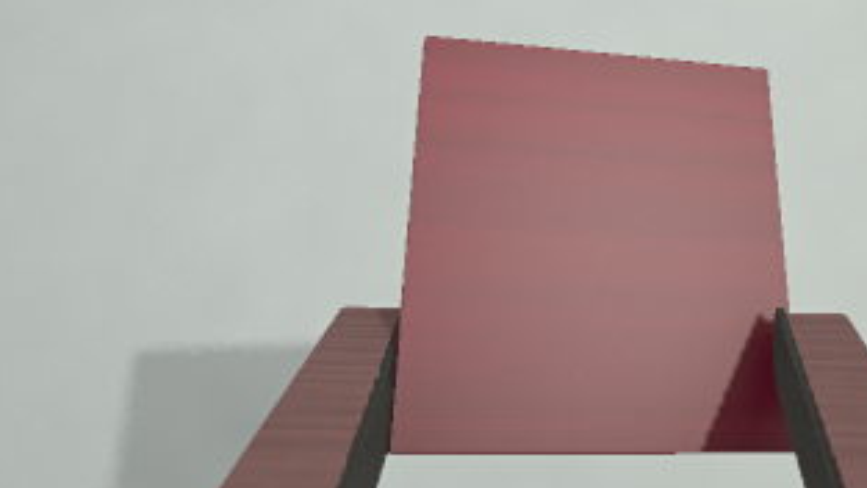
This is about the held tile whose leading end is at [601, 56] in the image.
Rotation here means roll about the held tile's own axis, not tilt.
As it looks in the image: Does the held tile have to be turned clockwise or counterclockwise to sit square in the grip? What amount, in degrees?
Counterclockwise, 15 degrees
